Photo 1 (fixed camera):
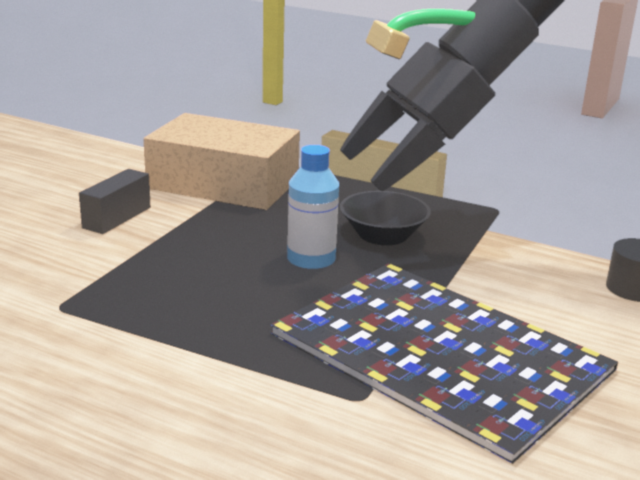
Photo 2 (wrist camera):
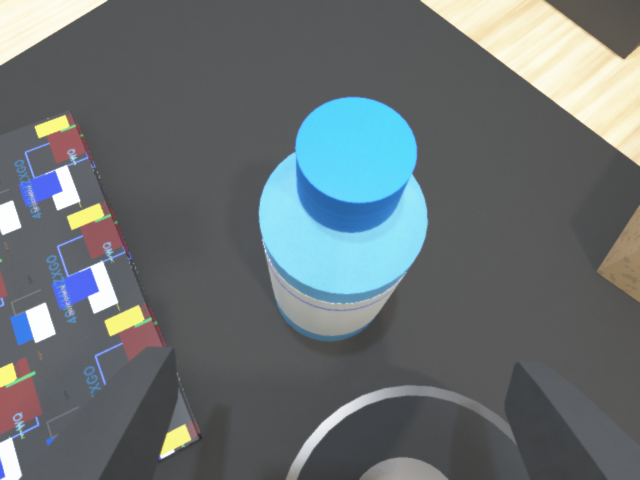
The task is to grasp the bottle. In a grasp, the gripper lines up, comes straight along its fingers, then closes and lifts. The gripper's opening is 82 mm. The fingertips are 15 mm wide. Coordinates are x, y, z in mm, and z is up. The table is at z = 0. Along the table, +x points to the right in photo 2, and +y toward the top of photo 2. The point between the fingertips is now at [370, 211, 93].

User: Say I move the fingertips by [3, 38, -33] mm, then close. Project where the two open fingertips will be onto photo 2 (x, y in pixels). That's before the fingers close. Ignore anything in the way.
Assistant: [221, 264] and [463, 274]

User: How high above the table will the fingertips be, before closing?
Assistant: 61 mm

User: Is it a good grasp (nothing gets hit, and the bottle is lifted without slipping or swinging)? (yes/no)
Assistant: yes
